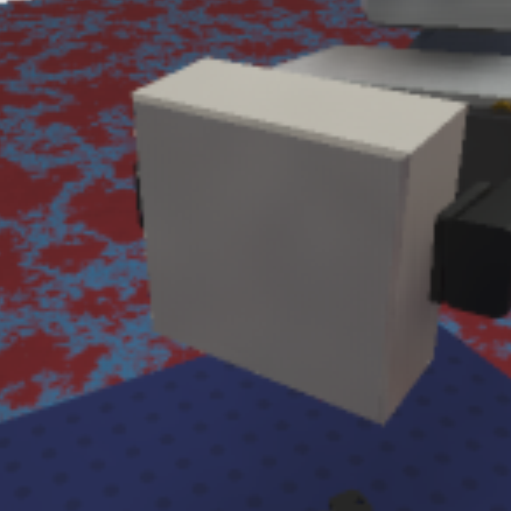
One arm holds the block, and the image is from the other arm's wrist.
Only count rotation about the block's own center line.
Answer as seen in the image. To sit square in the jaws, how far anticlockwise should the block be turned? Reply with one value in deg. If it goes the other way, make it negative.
5

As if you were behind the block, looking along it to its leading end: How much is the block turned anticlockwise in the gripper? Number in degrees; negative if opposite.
5

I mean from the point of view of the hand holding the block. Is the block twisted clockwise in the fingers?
No

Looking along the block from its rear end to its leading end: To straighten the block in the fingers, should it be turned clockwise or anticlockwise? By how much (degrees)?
5° clockwise
